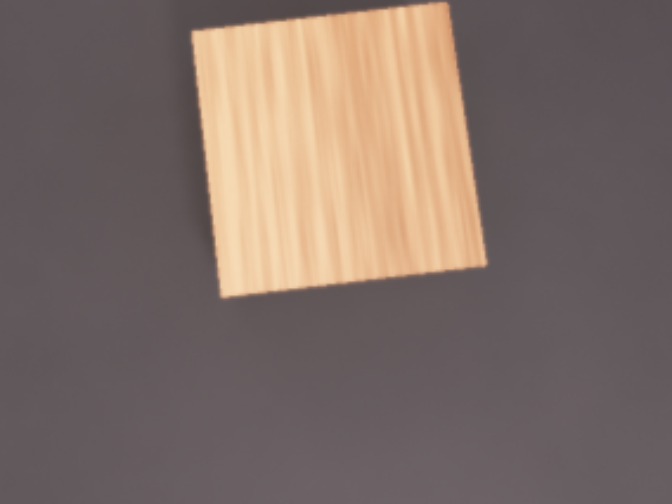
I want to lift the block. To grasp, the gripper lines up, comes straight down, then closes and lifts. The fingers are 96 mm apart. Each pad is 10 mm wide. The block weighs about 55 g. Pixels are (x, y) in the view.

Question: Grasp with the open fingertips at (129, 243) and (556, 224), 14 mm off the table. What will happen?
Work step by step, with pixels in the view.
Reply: Way in: clear.
The fingers overlap it by 16 mm from their tips.
Width at the pads: 54 mm
Once gripped, the pads press on it about 5° from head-on.
Weight: about 55 g
Center of mass: (331, 155), 18 mm horizontally from the middle of where it's gripped
The pads can hold that.
Answer: It's held firmly, and lifts cleanly.
